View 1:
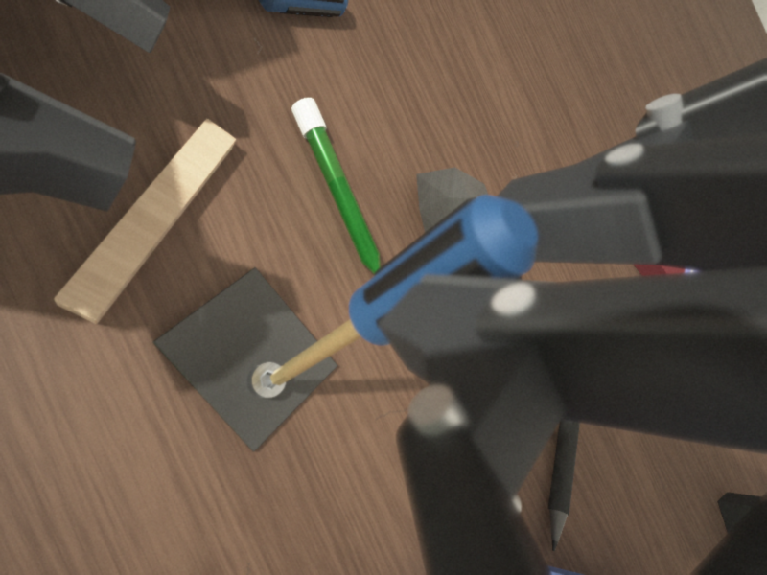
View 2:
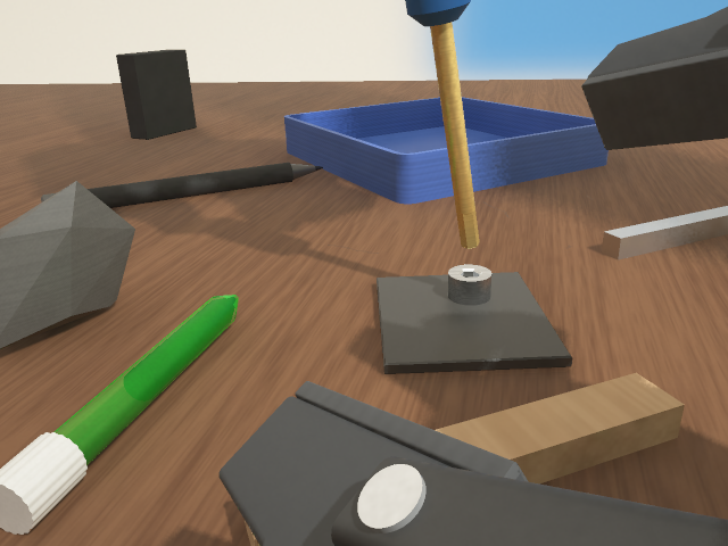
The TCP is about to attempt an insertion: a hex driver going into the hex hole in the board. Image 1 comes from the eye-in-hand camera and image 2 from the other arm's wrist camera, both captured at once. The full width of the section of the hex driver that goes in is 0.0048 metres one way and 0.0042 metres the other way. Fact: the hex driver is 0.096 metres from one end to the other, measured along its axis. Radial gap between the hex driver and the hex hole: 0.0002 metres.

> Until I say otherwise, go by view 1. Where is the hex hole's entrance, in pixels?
[269, 379]
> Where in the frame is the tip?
[276, 378]
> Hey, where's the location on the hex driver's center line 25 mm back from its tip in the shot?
[311, 356]
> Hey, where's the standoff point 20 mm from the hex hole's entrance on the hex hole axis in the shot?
[289, 375]
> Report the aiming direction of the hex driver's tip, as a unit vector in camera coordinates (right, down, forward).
[-0.55, 0.39, 0.74]
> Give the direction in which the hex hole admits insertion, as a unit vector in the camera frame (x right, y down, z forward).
[-0.51, 0.23, 0.83]
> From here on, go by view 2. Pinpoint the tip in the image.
[470, 245]
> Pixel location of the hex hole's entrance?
[469, 272]
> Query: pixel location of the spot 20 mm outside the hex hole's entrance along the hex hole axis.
[472, 198]
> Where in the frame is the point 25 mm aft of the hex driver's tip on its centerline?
[458, 152]
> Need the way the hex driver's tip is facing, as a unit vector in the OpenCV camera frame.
[0.20, 0.86, 0.47]
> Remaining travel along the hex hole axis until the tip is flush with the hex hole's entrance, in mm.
8 mm
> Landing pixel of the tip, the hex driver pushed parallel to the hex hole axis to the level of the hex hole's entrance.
[469, 272]
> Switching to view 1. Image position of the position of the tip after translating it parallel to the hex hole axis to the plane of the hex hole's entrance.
[269, 379]
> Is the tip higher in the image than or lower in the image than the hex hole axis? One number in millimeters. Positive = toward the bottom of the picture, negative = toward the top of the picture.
0
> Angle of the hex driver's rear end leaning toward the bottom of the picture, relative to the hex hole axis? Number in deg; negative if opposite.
-9
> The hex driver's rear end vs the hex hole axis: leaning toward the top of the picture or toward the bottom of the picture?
up
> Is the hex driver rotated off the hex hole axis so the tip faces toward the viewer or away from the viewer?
toward
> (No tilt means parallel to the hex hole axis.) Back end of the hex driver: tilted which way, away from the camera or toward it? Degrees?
Away from the camera, 5°
